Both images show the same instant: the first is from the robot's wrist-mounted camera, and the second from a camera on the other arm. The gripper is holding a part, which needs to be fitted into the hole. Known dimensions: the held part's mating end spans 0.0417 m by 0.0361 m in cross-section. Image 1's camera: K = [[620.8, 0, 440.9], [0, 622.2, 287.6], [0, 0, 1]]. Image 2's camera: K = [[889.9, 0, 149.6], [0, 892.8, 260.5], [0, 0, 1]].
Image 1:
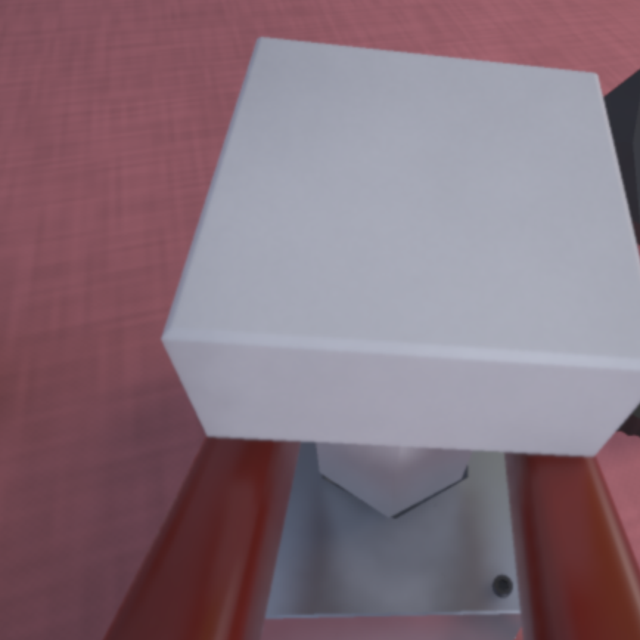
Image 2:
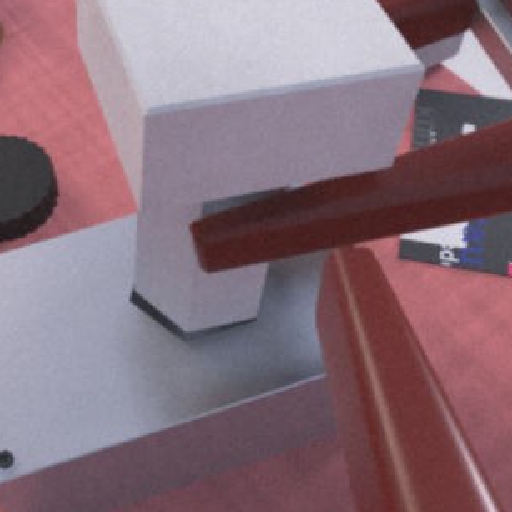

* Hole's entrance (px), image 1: x=396, y=439
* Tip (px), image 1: x=393, y=437
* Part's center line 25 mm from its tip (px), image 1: x=398, y=394
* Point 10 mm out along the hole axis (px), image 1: x=396, y=419
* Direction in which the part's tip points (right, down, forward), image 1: [-0.11, 0.58, 0.80]
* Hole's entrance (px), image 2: x=198, y=279
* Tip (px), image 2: x=202, y=275
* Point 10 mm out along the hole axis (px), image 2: x=198, y=260
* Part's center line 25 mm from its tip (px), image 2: x=209, y=219
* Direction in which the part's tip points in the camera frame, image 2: [-0.04, 0.62, 0.78]
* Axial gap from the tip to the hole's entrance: 2.7 mm
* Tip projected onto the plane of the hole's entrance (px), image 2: x=202, y=280
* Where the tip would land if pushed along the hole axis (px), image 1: x=393, y=442
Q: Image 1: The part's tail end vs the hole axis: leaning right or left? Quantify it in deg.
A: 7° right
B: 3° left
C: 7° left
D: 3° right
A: D
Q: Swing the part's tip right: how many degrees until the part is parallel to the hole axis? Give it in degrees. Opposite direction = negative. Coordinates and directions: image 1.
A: 3
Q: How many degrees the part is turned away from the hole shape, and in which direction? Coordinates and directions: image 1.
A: 2° clockwise
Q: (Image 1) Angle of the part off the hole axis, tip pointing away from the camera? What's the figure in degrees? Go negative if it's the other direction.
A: 7
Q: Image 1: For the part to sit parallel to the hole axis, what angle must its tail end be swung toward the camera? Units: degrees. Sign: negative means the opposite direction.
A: -7
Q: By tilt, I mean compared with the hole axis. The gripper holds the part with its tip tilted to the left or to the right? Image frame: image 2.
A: The tip is tilted to the left.
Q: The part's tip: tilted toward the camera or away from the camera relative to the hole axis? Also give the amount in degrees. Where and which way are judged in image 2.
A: 5° toward
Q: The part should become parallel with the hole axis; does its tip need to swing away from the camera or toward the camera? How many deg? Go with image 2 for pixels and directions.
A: 5° away
